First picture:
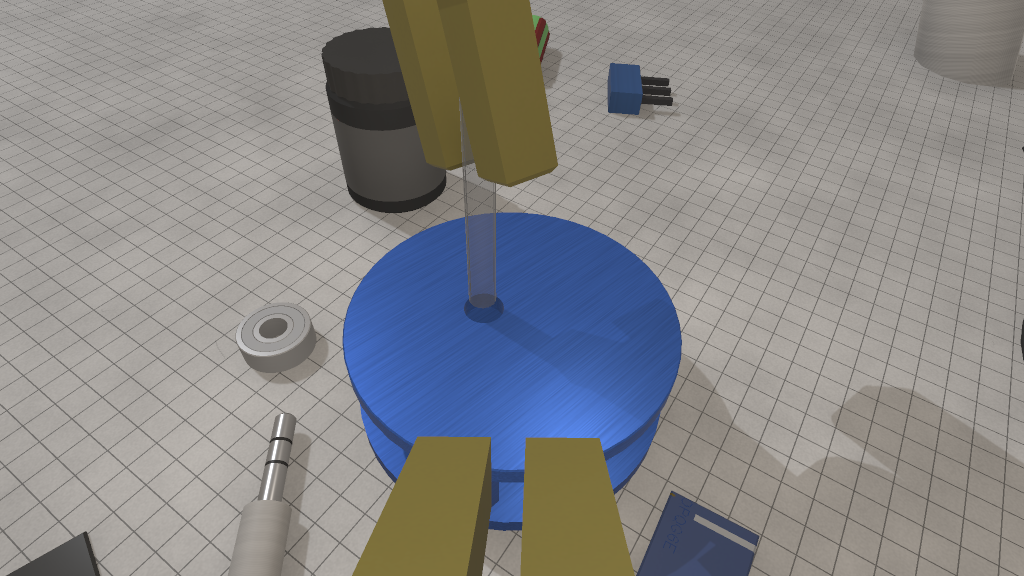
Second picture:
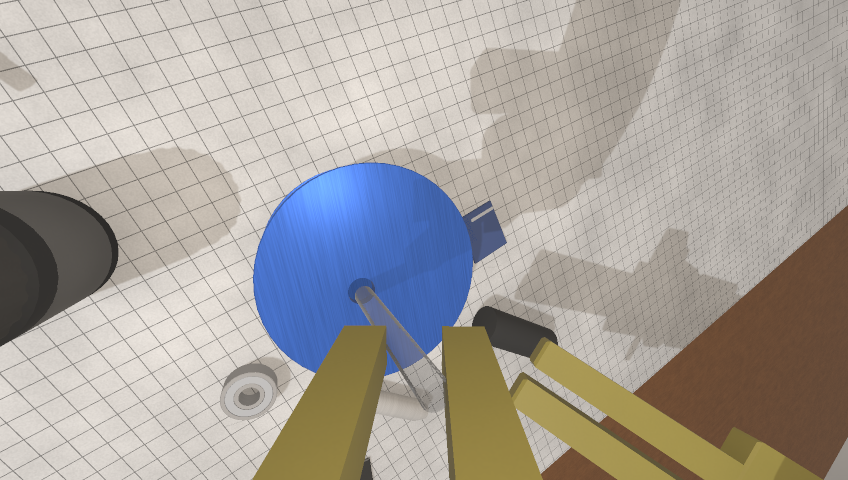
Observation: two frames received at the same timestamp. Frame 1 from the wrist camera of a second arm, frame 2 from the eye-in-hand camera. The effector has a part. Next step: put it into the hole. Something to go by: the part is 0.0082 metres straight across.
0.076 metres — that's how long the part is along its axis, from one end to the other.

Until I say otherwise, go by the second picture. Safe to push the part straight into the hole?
Yes. It's lined up and straight, so slide it straight in.

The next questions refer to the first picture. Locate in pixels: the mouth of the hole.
[484, 308]

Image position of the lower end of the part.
[482, 298]

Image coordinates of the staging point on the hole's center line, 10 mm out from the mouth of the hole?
[483, 285]

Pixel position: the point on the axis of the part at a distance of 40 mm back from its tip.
[479, 188]

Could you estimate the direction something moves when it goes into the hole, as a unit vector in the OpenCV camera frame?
[-0.04, 0.70, 0.71]

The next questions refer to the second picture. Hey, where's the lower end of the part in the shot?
[364, 295]

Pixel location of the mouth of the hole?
[361, 291]

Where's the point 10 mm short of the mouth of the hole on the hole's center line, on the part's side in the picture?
[366, 297]

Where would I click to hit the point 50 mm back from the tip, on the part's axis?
[400, 345]

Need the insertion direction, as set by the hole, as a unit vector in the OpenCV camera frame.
[-0.39, -0.15, 0.91]

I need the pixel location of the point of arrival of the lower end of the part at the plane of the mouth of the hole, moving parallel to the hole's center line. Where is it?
[361, 292]

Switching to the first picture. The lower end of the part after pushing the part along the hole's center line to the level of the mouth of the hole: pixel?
[482, 308]
